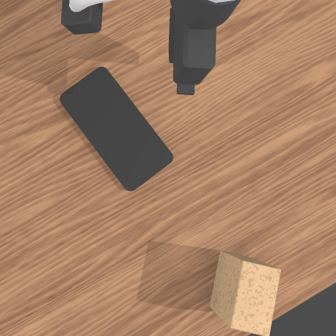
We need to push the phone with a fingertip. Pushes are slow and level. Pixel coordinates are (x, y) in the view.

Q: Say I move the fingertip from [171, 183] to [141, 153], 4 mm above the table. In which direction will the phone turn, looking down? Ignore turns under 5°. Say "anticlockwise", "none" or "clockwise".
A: none
